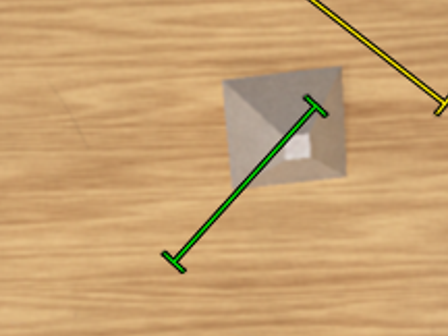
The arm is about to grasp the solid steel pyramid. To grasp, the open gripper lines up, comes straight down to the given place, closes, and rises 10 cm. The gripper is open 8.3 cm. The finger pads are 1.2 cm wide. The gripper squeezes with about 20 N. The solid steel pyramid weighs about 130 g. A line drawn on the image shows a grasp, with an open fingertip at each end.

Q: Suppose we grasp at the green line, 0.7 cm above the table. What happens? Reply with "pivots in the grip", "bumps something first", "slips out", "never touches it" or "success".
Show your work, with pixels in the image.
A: Open fingertips: (173, 262) and (315, 106)
Way in: a finger hits the solid steel pyramid at (320, 110).
Answer: bumps something first
